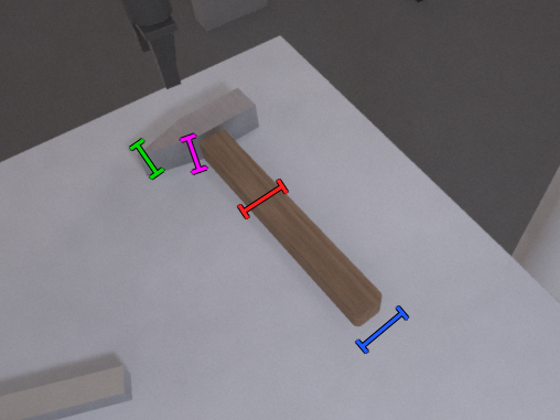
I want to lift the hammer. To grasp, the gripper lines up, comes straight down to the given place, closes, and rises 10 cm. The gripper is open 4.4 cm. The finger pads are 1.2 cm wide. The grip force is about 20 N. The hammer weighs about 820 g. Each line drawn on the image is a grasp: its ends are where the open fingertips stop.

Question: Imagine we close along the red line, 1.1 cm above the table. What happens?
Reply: It swings in the fingers, since they grip too far from its center of mass.
